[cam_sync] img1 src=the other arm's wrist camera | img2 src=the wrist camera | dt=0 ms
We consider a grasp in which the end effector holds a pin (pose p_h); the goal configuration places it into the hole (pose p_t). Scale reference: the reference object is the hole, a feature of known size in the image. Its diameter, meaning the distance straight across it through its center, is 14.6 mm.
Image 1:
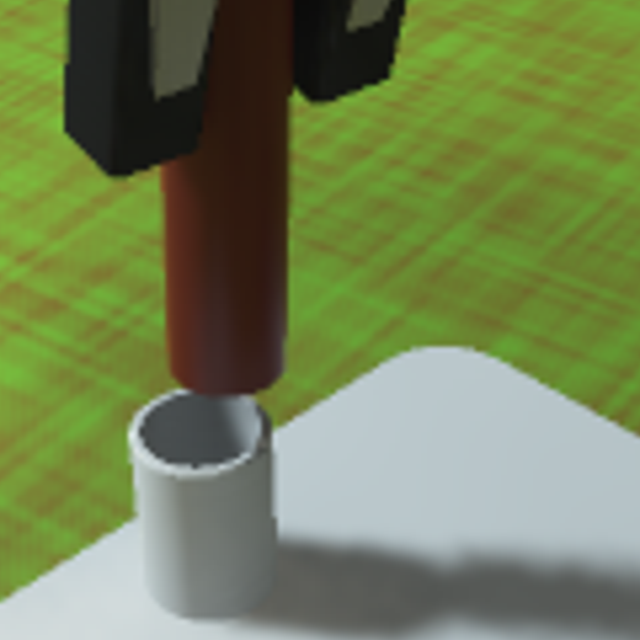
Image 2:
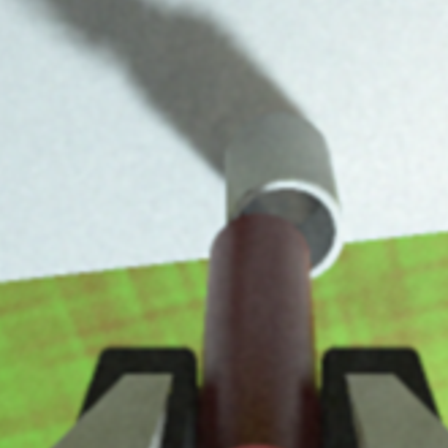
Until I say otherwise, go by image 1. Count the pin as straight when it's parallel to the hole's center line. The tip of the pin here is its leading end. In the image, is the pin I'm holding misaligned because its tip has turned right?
No
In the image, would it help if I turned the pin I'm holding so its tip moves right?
Yes
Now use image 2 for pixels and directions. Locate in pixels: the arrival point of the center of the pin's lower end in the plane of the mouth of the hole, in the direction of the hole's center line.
(257, 231)
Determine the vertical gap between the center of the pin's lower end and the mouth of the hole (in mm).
8 mm
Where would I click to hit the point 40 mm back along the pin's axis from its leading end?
(259, 424)
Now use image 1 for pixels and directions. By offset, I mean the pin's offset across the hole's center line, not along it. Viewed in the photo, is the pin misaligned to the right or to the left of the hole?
Right
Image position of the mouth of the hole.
(200, 428)
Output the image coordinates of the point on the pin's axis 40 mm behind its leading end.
(224, 47)
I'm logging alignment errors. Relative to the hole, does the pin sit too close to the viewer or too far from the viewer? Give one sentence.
It sits too far from the viewer.
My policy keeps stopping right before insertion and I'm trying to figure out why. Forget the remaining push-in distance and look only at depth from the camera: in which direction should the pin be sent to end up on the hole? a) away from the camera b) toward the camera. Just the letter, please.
b
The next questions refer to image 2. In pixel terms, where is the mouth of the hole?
(285, 233)
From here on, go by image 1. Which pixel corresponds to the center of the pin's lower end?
(226, 361)
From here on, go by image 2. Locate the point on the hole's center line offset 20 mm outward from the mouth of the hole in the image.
(292, 305)
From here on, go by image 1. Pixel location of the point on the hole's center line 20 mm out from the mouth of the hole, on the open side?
(190, 289)
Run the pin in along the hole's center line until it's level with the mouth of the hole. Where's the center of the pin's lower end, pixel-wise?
(230, 417)
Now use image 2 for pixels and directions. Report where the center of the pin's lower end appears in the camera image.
(259, 259)
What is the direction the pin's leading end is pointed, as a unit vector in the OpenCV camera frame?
[0.00, -0.55, 0.84]
